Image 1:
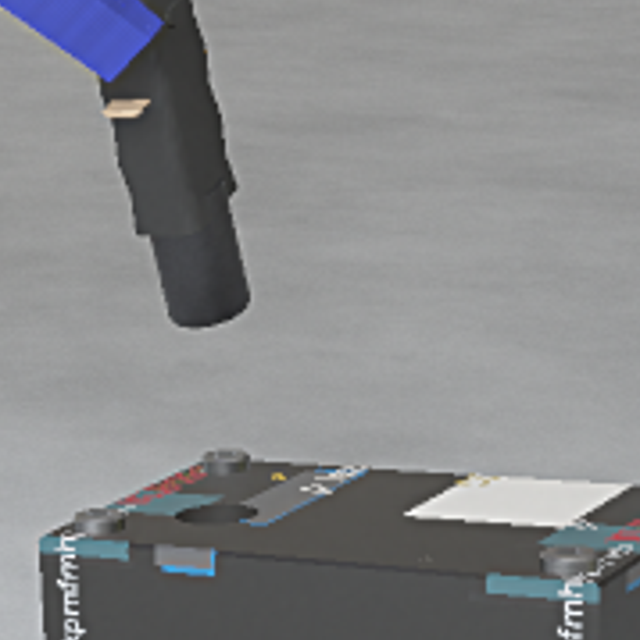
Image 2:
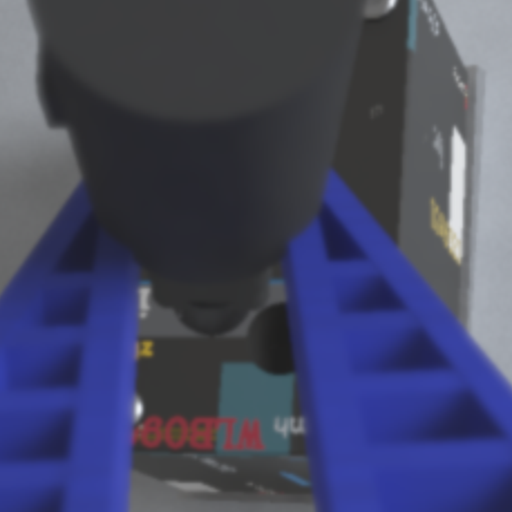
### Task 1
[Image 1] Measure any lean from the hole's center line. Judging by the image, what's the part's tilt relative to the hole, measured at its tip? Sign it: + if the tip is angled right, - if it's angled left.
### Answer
10°
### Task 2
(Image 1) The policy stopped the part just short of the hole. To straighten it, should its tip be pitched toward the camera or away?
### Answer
Its tip should be pitched toward the camera.
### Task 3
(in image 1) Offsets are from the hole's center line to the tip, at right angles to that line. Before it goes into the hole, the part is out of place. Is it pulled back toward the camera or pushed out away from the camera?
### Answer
Pushed out
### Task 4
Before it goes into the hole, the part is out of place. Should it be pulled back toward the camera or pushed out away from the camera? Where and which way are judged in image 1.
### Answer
Pulled back
